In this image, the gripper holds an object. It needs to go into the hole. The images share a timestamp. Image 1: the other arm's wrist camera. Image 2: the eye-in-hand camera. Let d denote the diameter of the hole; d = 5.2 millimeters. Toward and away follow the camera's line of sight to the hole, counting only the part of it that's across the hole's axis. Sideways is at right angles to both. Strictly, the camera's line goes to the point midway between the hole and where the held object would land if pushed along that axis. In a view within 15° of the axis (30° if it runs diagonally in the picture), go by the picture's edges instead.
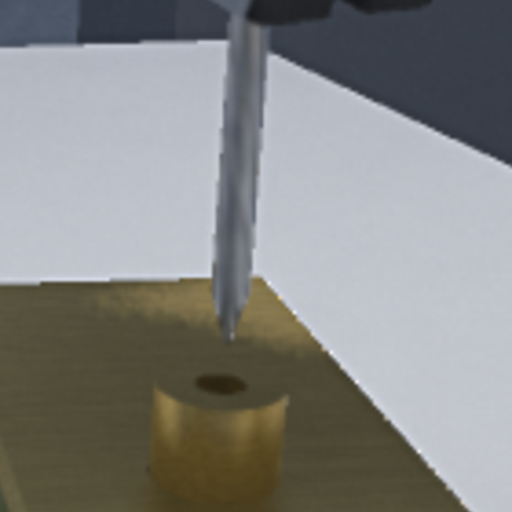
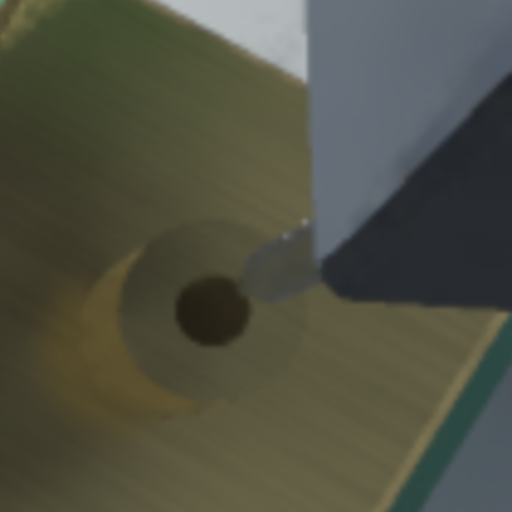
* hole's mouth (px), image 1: (220, 384)
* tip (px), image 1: (226, 345)
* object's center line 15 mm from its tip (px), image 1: (237, 198)
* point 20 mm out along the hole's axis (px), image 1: (234, 190)
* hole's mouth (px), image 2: (212, 310)
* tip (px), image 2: (240, 290)
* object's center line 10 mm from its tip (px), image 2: (301, 259)
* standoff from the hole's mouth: 4.4 mm
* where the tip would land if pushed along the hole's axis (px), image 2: (216, 302)
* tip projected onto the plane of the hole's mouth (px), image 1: (223, 386)
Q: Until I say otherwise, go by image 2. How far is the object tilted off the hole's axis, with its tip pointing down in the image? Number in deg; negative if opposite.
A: 0
